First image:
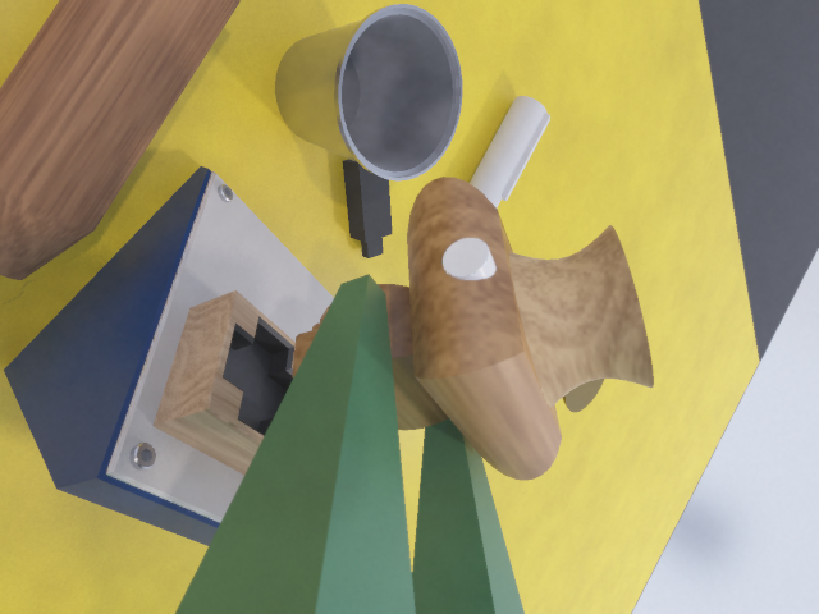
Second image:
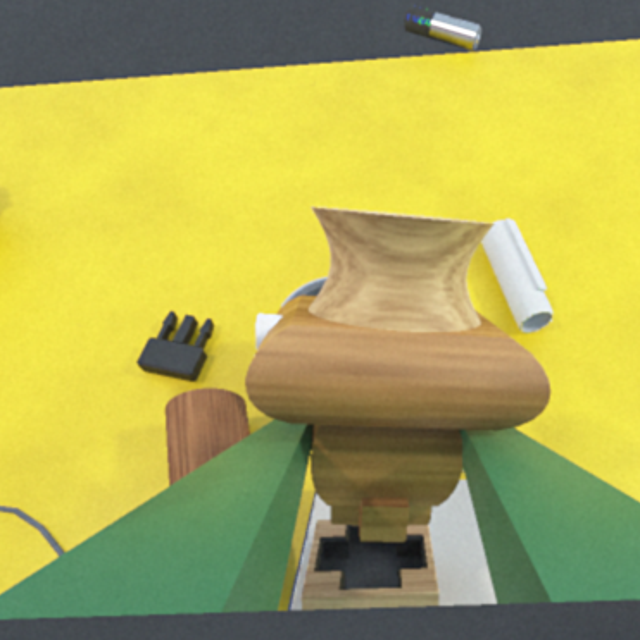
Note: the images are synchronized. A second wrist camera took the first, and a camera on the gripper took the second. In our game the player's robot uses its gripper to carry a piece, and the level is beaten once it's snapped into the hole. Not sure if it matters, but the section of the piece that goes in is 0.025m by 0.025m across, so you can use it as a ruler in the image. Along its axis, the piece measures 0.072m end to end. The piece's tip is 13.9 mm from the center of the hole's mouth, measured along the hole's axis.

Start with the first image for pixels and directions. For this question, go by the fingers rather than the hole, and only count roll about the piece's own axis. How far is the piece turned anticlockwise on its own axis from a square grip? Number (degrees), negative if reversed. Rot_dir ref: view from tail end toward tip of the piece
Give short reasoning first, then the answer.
Across its tip, its midline runs from (317, 425) to (322, 337)
Square in the fingers, that would run from (315, 423) to (323, 339)
So it's rolled about 5° anticlockwise
Answer: +5
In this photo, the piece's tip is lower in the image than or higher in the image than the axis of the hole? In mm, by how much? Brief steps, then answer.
Tip at (319, 379), hole at (269, 379)
Gap along the axis ≈ 13.9 mm
Pushed straight in, it lands at (273, 392)
Its miss has a component of 14.4 px toward the bottom of the picture
Scale that way ≈ 3.99 px/mm
Offset = 14.4 / 3.99 = 3.6 mm
Answer: lower, 3.6 mm
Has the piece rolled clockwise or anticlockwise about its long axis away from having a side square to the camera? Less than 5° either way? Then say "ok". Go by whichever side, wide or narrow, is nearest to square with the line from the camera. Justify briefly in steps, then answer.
Across its tip, its midline runs from (317, 425) to (322, 337)
Square to the camera, that would run from (330, 427) to (309, 331)
So it's rolled about 31° clockwise
Answer: clockwise
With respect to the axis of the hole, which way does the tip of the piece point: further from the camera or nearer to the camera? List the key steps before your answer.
If it were straight, the piece would be seen about 59° from end-on
It's seen about 63° from end-on
Its tail end leans 63 - 59 = 4° further from the camera, so its tip points nearer to the camera
Answer: nearer
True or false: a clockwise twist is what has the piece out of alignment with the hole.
False
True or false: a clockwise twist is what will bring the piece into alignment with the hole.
True
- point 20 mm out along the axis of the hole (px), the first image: (336, 358)
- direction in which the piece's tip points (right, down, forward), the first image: [-0.93, 0.24, 0.27]
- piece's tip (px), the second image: (378, 513)
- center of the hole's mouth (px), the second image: (371, 551)
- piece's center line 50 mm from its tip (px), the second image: (394, 322)
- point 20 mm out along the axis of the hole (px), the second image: (369, 488)
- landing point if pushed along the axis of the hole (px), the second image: (380, 558)
